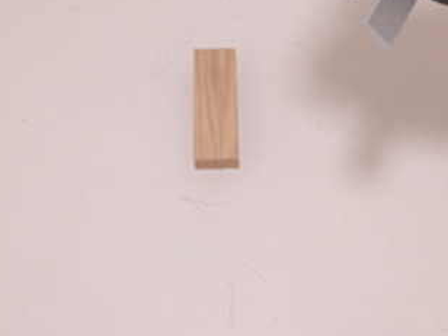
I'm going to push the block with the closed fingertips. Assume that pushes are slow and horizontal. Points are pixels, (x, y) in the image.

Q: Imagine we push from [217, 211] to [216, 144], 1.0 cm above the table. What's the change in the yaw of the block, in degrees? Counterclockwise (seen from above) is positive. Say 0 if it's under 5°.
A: 0
